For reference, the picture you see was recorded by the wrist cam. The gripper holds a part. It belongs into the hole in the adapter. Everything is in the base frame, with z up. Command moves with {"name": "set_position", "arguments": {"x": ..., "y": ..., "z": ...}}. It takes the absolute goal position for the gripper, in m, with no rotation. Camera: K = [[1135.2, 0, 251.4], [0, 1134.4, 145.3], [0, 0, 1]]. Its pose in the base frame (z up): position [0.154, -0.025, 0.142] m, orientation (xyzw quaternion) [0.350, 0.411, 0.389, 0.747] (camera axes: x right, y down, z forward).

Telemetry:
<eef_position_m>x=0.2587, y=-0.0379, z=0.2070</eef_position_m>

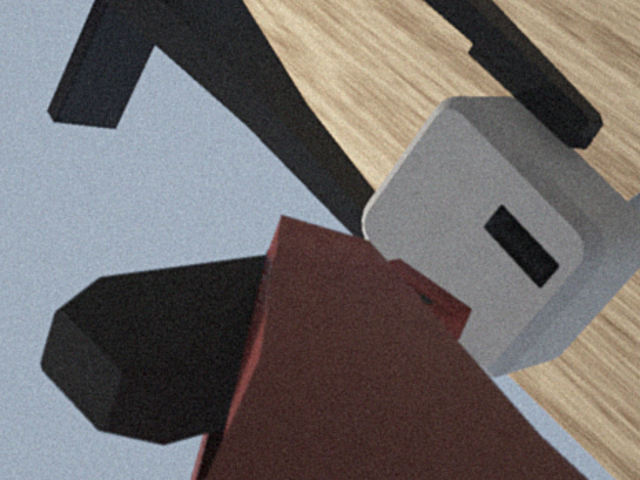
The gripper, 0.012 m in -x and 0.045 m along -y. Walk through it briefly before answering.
Now at x=0.2587, y=-0.0379, z=0.2070
Move by x=-0.0120, y=-0.0450, z=0.0000
x: 0.2587 - 0.0120 = 0.2467
y: -0.0379 - 0.0450 = -0.0829
z: 0.2070 + 0.0000 = 0.2070
Answer: {"name": "set_position", "arguments": {"x": 0.2467, "y": -0.0829, "z": 0.2070}}
